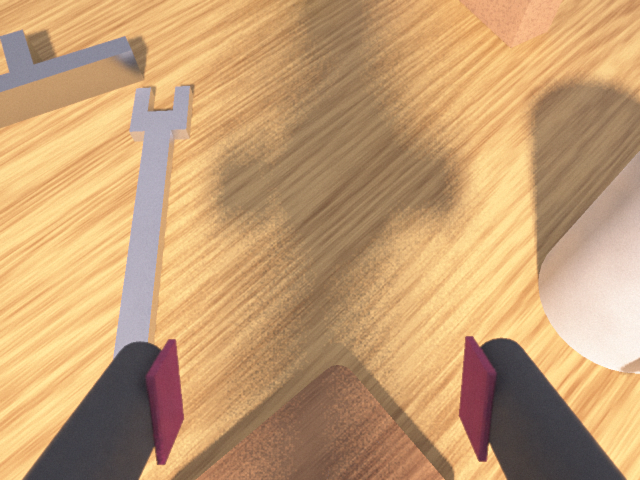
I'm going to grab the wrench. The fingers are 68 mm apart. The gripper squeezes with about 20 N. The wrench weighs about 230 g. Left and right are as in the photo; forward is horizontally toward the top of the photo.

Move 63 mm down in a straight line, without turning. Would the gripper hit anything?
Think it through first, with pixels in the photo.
Path of the gripper's tip: [321, 377] to [321, 418]
Height above the table: 118 mm to 55 mm
Nothing is in the way.
Answer: No.
